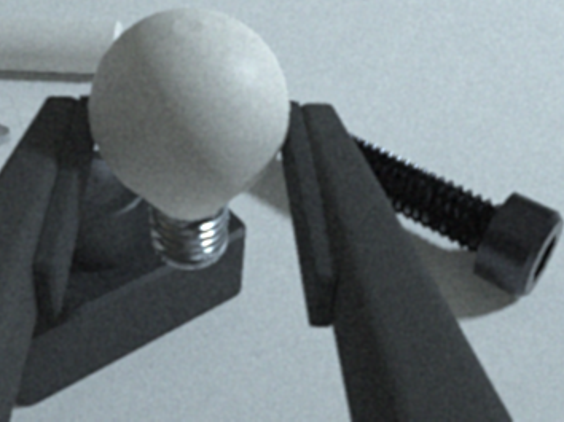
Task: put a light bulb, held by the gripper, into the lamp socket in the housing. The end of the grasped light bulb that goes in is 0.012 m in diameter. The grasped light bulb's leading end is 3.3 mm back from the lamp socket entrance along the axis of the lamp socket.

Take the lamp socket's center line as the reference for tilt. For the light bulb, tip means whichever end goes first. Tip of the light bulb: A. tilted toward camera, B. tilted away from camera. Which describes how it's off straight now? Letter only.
B
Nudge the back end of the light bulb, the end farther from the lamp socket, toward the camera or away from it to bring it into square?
Away from it
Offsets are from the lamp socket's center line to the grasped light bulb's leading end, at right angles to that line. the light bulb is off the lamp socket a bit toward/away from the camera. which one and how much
toward, 18.2 mm
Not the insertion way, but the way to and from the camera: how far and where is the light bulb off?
18.2 mm too close to the camera
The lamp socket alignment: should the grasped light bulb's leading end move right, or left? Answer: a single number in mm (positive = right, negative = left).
-15.9
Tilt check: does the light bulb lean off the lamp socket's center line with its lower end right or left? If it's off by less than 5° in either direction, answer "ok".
ok
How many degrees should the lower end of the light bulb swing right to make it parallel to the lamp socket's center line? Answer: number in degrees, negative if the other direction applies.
-2.2
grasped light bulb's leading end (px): [189, 238]
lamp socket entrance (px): [91, 181]
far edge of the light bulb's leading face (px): [186, 208]
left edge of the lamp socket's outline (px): [55, 182]
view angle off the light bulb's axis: 37.4°
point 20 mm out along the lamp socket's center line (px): [86, 85]
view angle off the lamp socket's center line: 51.2°
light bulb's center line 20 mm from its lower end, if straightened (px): [192, 130]
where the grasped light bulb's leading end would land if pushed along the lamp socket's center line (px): [188, 254]
